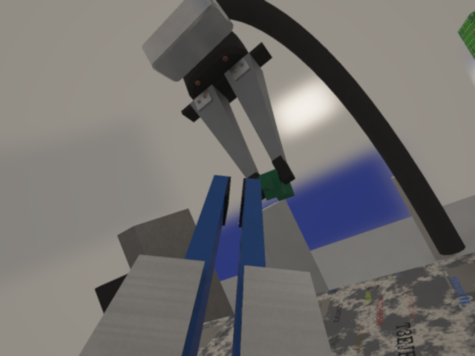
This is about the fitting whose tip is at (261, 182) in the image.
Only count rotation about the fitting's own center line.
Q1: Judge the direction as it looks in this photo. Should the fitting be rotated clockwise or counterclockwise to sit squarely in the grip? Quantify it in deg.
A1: 12.5° counterclockwise

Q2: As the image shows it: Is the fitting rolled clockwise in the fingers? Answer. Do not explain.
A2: yes
